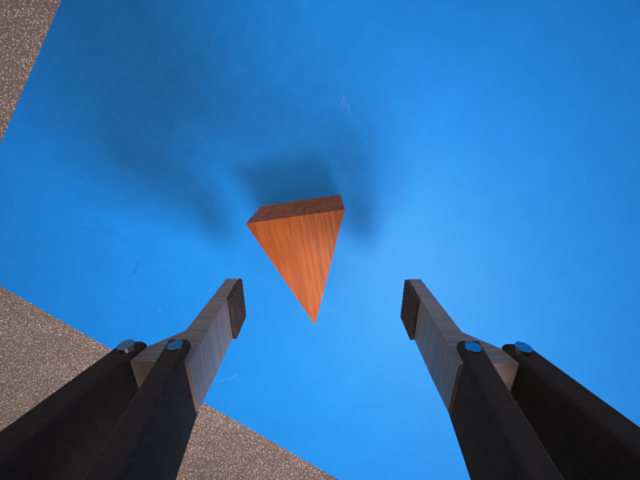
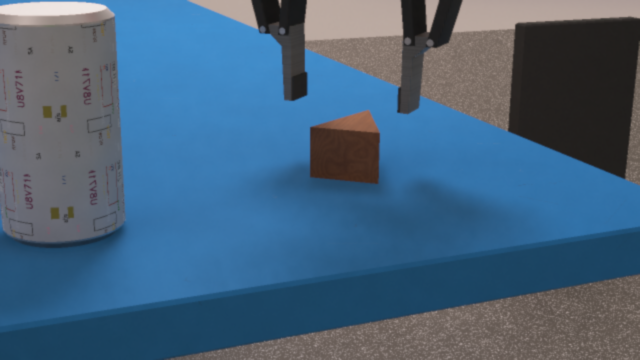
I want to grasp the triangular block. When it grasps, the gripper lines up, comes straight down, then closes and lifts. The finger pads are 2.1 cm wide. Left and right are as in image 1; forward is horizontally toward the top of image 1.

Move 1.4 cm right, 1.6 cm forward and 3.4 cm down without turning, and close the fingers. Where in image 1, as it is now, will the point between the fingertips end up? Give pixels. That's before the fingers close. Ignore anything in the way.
(347, 241)

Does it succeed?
No

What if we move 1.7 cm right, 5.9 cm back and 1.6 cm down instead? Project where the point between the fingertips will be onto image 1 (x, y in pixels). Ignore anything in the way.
(350, 367)

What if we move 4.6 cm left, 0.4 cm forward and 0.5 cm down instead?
(231, 285)

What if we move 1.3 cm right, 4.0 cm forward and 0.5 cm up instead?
(355, 222)
